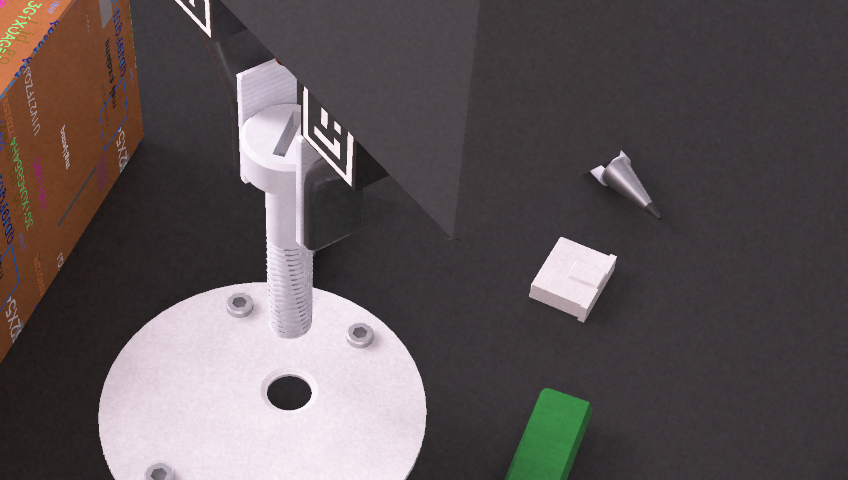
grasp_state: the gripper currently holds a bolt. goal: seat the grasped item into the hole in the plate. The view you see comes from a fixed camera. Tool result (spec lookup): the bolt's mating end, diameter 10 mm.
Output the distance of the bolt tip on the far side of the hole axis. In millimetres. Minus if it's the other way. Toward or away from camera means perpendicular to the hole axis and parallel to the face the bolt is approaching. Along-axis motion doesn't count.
0
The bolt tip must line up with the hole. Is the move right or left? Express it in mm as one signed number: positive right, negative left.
0
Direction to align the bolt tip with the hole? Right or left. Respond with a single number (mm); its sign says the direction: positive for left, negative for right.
0
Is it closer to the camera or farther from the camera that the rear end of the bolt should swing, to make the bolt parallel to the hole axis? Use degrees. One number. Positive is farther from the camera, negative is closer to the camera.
0
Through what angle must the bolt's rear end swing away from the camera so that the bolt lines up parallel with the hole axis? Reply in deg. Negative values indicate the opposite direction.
0
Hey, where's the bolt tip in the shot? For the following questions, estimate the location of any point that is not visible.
(290, 322)
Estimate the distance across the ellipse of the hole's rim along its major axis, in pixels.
45 px
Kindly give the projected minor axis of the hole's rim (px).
36 px
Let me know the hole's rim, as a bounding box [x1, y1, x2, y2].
[266, 372, 311, 408]
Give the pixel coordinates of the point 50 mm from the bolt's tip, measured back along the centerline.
(289, 164)
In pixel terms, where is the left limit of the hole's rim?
(266, 390)
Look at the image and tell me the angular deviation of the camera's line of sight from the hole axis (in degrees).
36°
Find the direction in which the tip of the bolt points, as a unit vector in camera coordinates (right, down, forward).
[-0.06, 0.67, 0.74]
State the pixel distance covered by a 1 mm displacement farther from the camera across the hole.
3.4
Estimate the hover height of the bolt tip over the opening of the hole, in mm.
25 mm
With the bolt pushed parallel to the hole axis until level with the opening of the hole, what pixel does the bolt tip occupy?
(290, 389)
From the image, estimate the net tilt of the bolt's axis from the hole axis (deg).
0°
